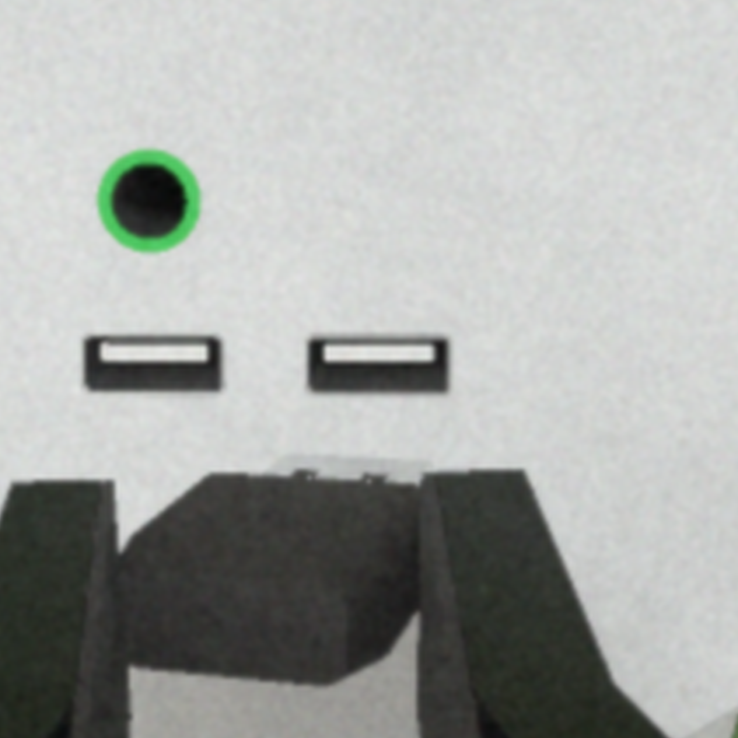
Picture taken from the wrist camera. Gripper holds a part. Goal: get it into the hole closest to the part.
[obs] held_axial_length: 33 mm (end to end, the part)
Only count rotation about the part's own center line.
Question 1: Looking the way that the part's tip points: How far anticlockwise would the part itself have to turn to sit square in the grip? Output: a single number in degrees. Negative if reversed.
0
